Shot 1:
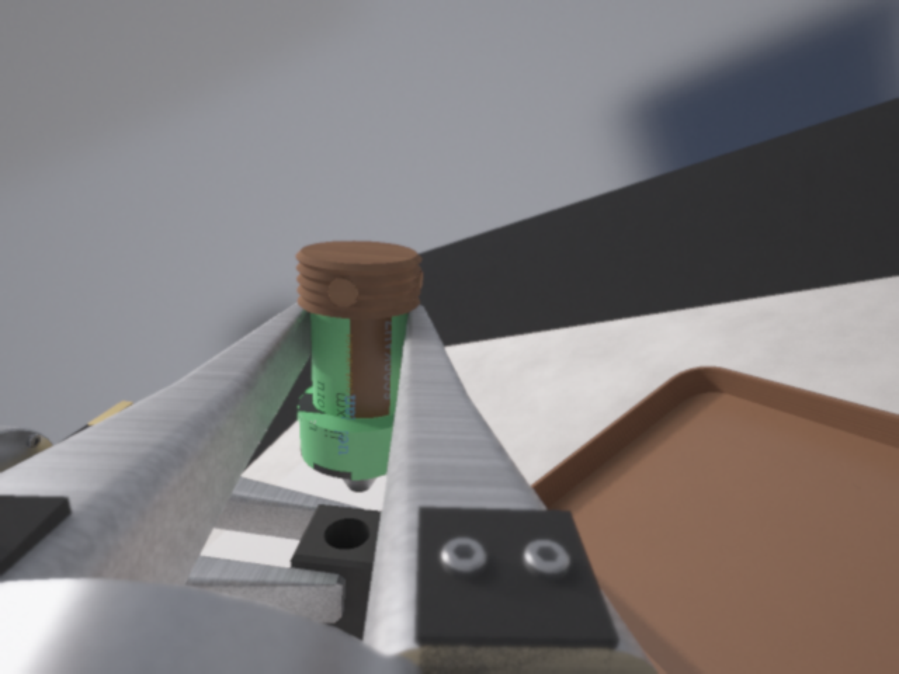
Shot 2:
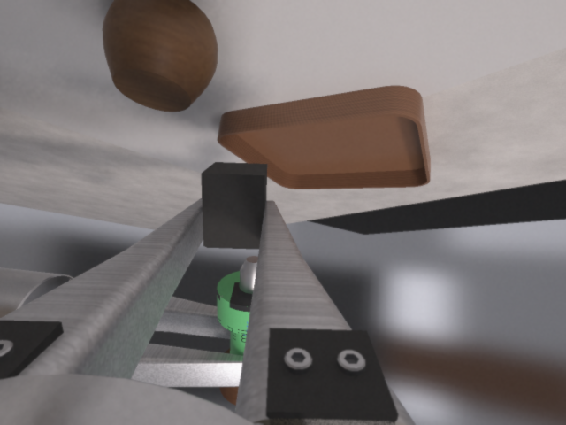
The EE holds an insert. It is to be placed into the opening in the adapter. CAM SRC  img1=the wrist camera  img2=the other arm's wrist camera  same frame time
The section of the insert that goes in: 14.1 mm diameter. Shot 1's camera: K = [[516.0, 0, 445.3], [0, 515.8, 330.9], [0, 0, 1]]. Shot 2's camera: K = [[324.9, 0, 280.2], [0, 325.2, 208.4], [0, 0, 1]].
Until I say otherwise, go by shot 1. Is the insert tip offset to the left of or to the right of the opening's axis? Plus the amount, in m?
0.0040 m right
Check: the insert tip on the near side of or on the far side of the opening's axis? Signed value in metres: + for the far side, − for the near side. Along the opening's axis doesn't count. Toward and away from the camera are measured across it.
+0.0083
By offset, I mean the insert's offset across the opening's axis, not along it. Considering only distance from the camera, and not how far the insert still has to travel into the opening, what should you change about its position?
Move it closer to the camera
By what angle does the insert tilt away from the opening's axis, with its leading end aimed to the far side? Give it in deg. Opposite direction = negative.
+1
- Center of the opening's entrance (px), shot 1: [347, 533]
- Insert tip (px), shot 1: [359, 485]
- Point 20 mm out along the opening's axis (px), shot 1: [347, 480]
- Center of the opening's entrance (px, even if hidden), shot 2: [235, 237]
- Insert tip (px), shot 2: [254, 259]
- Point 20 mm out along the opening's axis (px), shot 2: [235, 274]
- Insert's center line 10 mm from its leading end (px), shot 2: [253, 277]
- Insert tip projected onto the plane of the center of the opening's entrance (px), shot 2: [254, 237]
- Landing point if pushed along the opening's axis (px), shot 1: [359, 515]
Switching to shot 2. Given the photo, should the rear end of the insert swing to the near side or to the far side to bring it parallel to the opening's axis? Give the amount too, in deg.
0°
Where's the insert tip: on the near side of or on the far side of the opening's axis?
Far side
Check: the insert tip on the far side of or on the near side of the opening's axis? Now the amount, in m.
0.0009 m to the far side
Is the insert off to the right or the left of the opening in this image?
The right
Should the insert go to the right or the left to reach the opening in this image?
The left
